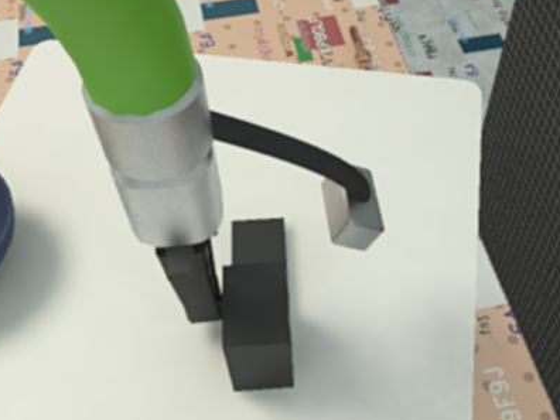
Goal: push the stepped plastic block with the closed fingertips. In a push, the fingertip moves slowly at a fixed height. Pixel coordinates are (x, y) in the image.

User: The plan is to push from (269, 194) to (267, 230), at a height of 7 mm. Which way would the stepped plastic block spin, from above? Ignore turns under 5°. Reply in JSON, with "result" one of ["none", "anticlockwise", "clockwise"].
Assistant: {"result": "none"}

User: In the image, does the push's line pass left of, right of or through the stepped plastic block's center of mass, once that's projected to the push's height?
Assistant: Through it

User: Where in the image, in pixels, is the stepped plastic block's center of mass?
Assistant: (259, 316)

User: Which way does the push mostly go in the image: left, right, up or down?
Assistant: down
